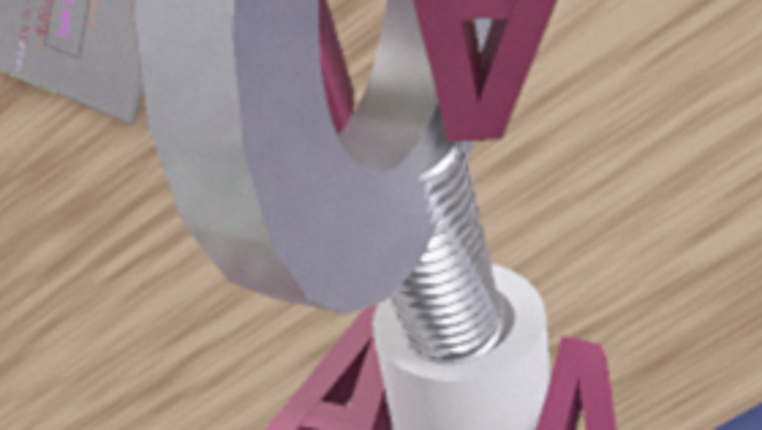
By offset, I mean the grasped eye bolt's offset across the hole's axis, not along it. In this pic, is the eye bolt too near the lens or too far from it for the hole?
Too near

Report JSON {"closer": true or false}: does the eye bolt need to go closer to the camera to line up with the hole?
{"closer": false}

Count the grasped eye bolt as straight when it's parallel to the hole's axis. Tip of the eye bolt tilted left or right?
Right

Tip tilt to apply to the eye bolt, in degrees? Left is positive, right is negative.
+4°

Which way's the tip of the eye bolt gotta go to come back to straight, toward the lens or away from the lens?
Toward

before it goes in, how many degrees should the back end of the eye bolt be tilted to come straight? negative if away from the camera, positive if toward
-10°

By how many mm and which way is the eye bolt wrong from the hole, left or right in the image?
1 mm left
